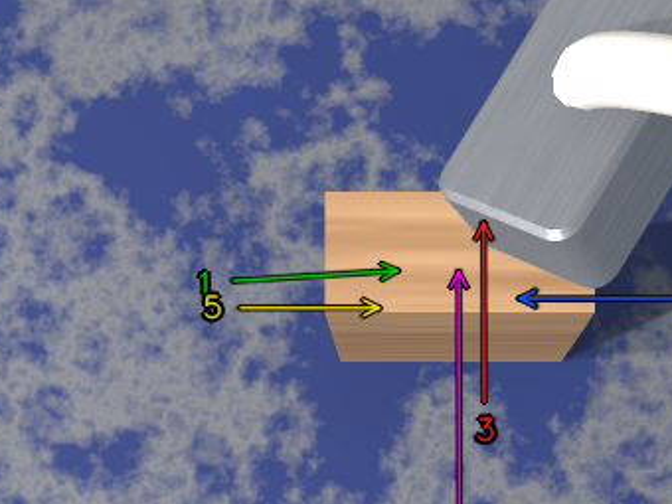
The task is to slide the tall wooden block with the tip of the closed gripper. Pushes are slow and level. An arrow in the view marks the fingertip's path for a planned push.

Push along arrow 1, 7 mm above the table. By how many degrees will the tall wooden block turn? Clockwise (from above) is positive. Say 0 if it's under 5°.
33
